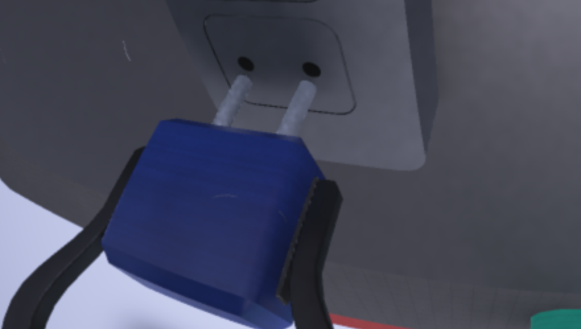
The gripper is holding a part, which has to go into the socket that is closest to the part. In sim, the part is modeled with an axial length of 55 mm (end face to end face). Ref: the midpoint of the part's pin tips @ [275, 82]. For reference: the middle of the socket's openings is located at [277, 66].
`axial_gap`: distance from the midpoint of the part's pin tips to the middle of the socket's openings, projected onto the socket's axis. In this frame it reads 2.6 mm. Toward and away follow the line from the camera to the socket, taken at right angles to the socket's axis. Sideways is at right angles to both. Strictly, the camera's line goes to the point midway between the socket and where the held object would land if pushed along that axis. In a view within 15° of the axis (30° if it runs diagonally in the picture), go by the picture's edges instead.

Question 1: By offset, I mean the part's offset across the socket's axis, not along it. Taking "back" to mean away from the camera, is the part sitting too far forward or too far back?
too far back
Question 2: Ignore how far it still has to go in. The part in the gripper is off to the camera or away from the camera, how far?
Away from the camera, 2.1 mm.
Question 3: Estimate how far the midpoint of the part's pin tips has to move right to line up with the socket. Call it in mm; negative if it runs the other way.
-1.5
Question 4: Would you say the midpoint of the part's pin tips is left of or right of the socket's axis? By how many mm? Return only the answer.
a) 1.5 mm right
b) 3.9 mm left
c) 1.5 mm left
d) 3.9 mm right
a
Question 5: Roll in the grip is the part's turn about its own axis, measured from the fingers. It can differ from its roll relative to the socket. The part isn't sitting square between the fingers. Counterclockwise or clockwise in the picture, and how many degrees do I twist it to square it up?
Clockwise, 4°
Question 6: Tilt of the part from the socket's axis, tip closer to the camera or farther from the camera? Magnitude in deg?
Closer, 4 degrees
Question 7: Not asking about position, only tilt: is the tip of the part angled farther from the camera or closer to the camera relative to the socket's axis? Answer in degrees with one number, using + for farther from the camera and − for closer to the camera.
-4
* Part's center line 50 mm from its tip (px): [191, 279]
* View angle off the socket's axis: 52 degrees
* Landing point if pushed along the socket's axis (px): [280, 74]
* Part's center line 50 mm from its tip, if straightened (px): [188, 274]
